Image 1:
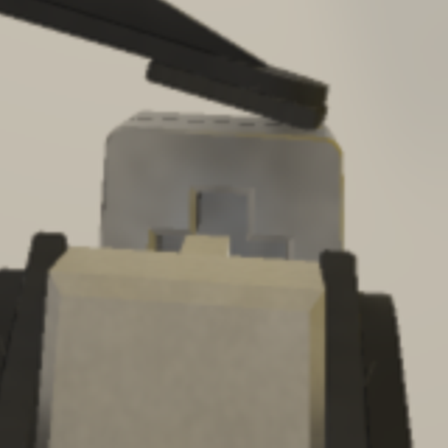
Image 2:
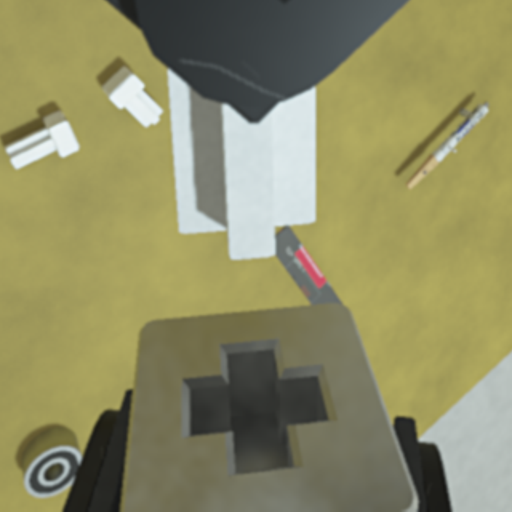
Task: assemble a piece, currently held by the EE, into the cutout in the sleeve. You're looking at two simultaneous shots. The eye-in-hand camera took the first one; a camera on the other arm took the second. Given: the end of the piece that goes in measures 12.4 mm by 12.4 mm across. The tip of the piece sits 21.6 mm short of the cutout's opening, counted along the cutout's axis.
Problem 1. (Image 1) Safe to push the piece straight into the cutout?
Yes. It's lined up and straight, so guide it straight in.
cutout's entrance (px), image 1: [220, 270]
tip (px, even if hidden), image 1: [206, 316]
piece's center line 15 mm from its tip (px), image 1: [195, 368]
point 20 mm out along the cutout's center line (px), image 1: [211, 318]
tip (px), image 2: [246, 219]
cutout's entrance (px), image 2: [256, 398]
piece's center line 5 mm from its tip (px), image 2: [244, 171]
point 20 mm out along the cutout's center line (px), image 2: [251, 231]
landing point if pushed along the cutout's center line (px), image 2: [252, 402]
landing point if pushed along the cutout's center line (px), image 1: [216, 265]
